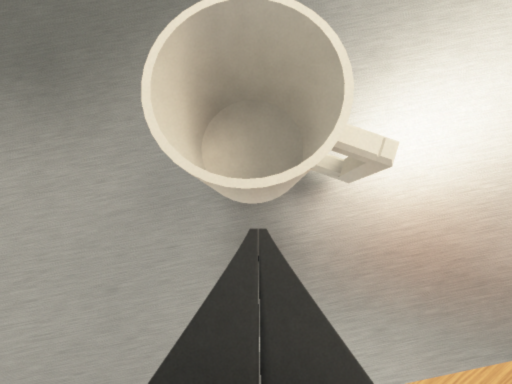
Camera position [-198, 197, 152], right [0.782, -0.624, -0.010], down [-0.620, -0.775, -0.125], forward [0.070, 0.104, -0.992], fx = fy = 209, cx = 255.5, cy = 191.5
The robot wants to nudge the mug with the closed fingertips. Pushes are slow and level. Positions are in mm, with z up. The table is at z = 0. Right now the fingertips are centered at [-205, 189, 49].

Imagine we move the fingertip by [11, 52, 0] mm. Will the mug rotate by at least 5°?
Yes.

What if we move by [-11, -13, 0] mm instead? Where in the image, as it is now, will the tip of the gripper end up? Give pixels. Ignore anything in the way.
[257, 276]

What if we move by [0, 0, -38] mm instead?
[258, 233]
